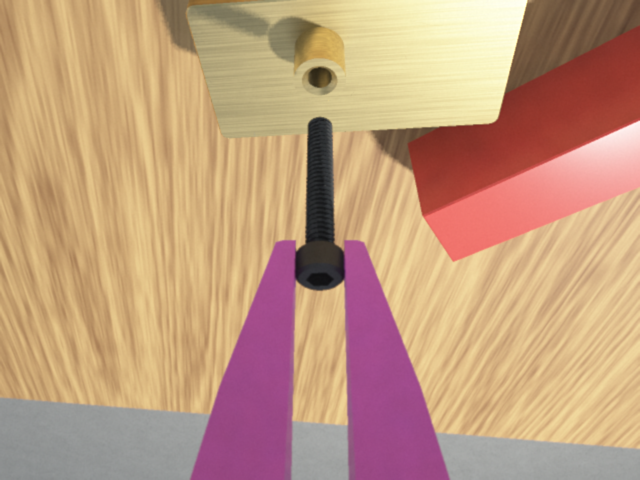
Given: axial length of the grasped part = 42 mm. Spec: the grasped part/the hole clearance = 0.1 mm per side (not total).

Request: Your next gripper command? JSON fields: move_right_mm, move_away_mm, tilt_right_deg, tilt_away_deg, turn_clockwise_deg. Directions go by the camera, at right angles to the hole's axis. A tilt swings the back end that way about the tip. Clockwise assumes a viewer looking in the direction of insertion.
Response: {"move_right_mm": 0.0, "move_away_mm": 0.0, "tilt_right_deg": 0, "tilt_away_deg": 0, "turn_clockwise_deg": 0}
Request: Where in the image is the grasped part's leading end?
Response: [320, 125]
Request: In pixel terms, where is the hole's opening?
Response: [319, 81]
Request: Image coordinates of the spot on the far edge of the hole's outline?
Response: [319, 91]
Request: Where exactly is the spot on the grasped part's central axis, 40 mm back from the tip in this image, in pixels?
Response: [320, 269]
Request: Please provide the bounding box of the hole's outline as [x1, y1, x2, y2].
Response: [307, 70, 332, 91]
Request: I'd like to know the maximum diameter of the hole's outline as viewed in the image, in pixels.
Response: 25 px
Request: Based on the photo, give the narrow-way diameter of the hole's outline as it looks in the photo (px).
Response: 21 px
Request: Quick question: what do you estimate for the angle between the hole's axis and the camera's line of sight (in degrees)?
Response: 37°
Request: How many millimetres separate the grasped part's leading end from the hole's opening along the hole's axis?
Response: 16.4 mm
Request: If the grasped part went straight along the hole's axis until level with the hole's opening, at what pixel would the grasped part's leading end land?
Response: [319, 81]
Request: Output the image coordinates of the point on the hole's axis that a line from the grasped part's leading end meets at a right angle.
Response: [319, 125]
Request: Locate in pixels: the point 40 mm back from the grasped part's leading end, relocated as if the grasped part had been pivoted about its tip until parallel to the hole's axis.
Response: [321, 270]
